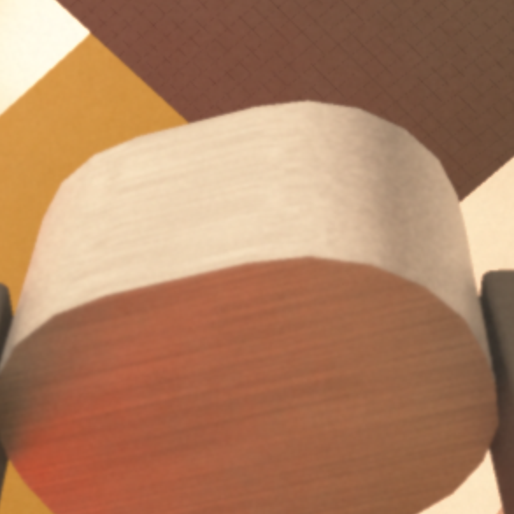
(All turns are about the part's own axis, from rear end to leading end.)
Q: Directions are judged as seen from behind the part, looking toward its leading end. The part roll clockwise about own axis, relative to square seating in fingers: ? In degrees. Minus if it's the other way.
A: -17
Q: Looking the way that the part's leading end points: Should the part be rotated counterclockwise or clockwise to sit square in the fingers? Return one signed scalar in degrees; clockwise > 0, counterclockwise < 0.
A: +17
